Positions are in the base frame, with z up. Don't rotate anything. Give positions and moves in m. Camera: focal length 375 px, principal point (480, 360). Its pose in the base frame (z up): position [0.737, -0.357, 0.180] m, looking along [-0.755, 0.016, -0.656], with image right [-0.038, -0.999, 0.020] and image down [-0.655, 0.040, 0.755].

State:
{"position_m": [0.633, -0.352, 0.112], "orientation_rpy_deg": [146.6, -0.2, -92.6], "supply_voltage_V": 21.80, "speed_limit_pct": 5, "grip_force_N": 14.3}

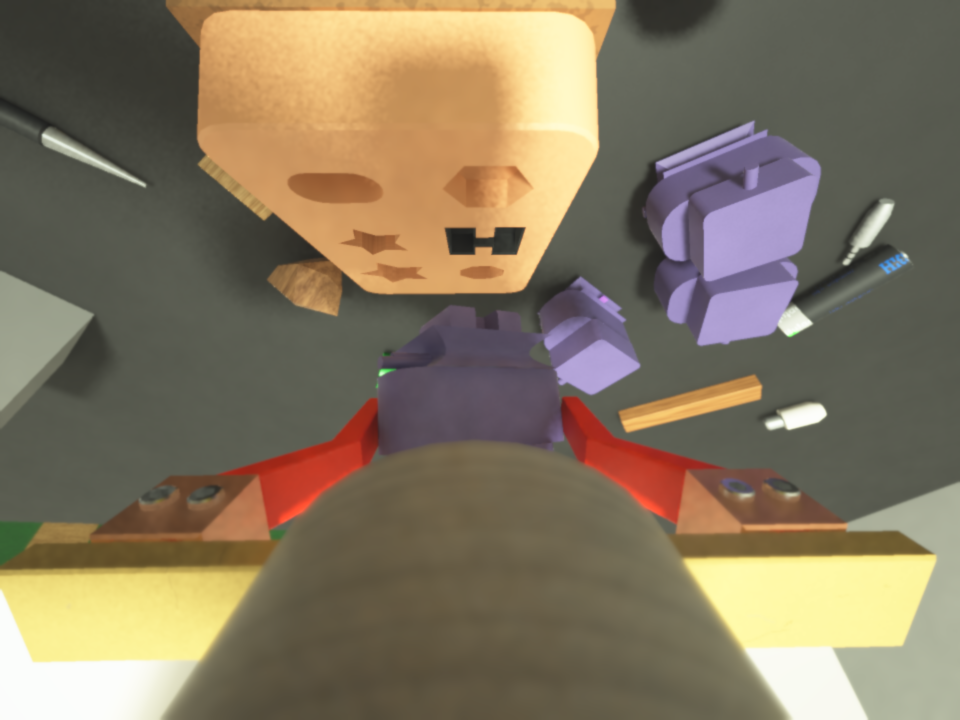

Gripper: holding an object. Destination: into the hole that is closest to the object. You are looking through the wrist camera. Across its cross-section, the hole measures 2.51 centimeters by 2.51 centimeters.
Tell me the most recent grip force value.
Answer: 14.3 N
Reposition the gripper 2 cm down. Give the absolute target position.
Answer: [0.633, -0.352, 0.092]
